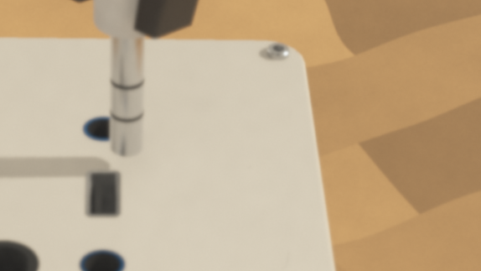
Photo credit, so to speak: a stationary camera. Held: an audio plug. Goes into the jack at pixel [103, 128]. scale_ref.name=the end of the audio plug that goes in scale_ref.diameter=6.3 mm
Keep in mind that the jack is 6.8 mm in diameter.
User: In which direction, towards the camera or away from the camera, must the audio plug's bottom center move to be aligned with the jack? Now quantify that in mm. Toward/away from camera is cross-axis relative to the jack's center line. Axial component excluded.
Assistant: Away, 12.0 mm

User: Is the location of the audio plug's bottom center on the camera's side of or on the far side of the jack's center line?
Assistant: Camera's side
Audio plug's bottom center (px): (126, 150)
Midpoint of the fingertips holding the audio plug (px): (125, 8)
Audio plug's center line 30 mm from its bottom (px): (127, 19)
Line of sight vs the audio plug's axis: 52°
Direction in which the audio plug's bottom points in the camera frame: [-0.07, 0.79, 0.60]
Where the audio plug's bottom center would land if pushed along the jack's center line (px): (126, 166)
